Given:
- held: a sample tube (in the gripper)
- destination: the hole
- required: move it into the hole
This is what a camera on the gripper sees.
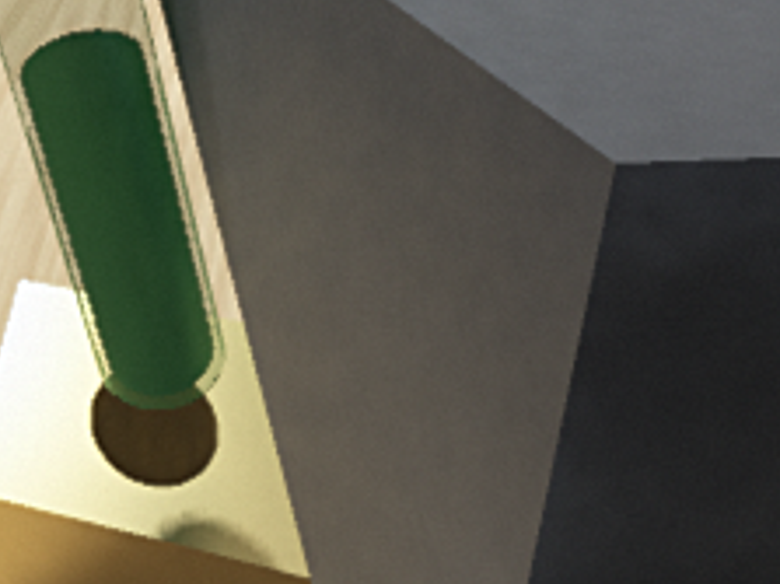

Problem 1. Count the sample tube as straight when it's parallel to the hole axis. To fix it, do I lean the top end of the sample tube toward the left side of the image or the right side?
Right side
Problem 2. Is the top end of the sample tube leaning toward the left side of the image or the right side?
Left side
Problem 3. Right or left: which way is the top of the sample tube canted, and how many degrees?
Left, 12 degrees
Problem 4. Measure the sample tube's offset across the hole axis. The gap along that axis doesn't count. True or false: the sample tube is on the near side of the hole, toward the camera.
True
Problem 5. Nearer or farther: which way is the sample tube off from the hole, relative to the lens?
Nearer
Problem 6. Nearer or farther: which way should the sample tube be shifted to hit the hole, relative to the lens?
Farther
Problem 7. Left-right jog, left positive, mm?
0.9 mm
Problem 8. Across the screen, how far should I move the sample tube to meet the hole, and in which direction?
0.9 mm to the left
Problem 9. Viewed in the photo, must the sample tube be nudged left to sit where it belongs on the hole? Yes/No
Yes
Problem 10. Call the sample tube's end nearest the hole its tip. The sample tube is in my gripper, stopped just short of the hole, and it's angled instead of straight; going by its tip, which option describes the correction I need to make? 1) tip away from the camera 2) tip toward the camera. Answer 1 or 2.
1
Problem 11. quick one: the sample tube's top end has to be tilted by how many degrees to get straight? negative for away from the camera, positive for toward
+2°
